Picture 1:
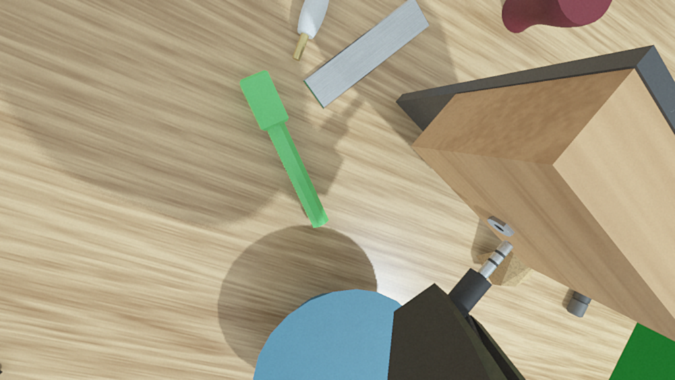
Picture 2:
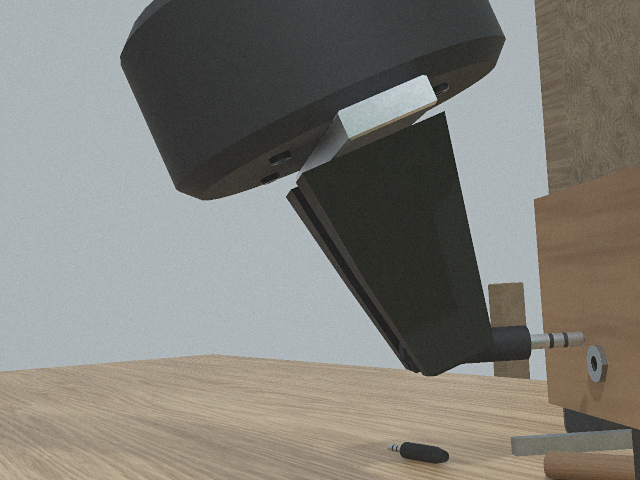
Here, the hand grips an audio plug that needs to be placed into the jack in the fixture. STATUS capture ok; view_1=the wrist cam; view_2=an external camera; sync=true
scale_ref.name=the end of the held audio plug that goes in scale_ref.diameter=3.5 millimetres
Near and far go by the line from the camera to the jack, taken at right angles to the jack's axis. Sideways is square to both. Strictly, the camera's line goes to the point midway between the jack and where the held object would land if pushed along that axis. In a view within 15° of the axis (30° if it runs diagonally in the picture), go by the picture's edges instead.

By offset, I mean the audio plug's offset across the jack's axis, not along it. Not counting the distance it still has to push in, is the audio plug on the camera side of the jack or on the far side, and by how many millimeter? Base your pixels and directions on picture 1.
On the camera side, 3.6 mm.

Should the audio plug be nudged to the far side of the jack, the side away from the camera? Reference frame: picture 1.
Yes
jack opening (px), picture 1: (498, 227)
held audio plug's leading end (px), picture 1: (509, 243)
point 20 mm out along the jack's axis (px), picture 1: (460, 273)
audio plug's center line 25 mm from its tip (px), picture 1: (458, 302)
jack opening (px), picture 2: (594, 363)
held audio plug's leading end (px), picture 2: (582, 338)
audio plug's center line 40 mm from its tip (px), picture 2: (417, 349)
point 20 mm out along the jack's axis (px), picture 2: (513, 369)
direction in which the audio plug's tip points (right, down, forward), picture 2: [0.99, -0.05, 0.11]
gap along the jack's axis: 2.9 mm
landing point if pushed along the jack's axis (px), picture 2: (594, 337)
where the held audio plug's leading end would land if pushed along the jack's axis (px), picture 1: (515, 236)

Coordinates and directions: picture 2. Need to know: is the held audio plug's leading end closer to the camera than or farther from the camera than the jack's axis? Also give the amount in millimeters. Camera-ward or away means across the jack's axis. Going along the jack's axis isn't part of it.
closer, 2.0 mm

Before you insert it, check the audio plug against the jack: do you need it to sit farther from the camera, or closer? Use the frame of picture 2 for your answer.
Farther
